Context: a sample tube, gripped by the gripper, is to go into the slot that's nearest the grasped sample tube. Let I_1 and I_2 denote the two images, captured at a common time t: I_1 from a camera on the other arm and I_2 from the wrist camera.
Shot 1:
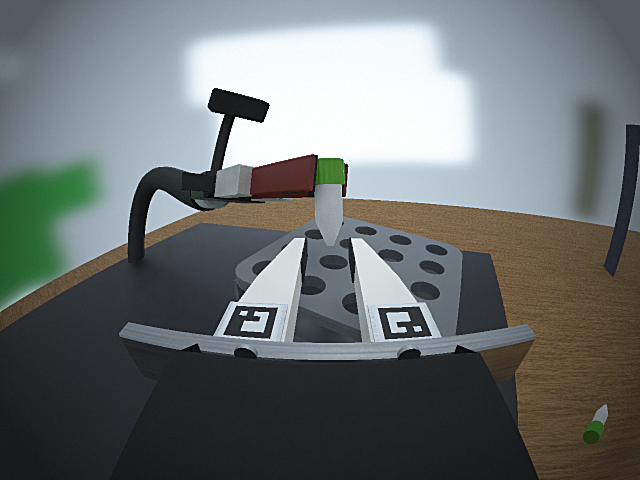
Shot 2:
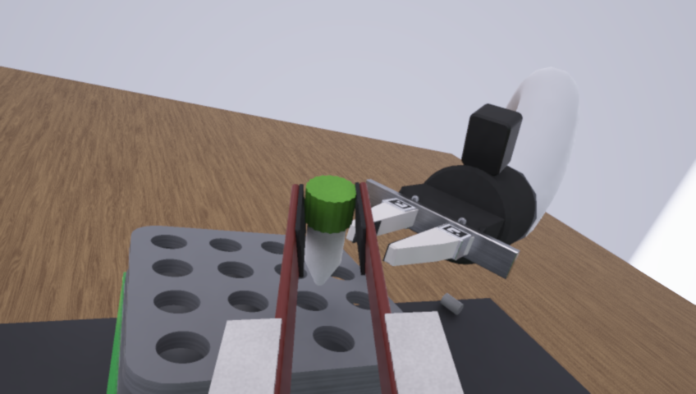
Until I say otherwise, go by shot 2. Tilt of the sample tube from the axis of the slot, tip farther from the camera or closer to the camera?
farther
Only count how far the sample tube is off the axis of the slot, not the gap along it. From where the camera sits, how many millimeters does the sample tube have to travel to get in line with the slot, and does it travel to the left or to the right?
2 mm, to the left
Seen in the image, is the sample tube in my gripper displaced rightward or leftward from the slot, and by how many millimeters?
Rightward, 2 mm
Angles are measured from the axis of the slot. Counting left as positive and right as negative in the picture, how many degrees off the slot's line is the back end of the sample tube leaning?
5.3°
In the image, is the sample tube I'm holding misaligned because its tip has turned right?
Yes
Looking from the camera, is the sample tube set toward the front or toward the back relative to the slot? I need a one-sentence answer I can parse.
It is set toward the front.
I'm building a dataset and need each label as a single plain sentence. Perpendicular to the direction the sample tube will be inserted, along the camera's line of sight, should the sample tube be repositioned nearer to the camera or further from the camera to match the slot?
It should be repositioned further from the camera.
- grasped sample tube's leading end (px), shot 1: (330,245)
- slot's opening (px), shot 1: (333,261)
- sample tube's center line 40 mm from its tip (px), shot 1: (327,177)
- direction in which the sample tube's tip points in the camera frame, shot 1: [0.04, 0.99, 0.14]
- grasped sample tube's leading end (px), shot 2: (319,282)
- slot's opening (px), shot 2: (309,300)
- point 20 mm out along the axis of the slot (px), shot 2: (319,261)
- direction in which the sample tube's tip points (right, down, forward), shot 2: [-0.13, 0.84, 0.53]
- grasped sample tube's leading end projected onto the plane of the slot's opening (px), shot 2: (313,303)
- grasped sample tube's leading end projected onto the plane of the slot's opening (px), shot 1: (329,261)
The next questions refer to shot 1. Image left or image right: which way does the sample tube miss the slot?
Image left
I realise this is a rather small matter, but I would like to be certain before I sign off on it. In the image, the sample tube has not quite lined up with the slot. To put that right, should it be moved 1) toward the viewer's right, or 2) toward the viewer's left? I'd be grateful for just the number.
1
